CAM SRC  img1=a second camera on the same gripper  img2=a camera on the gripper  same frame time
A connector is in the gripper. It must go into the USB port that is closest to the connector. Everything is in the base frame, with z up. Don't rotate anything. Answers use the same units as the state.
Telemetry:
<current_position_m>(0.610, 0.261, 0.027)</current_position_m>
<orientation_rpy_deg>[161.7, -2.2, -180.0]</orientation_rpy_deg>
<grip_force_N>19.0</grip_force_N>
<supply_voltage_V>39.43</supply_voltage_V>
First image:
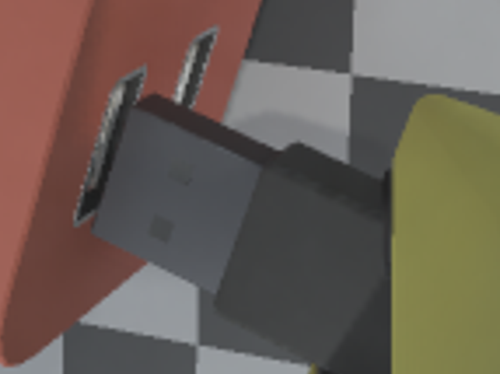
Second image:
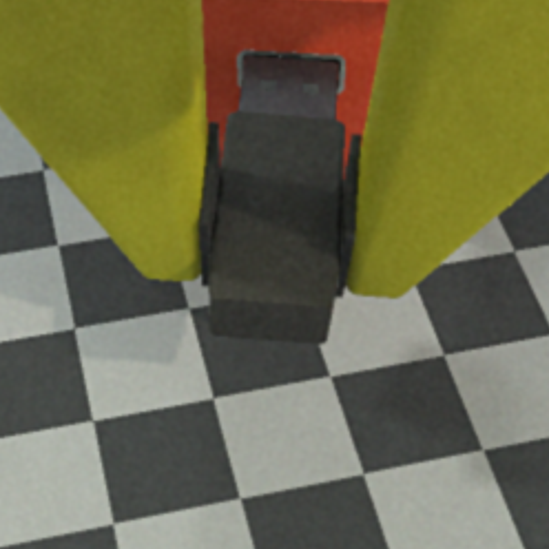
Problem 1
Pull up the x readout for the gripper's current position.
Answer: 0.610
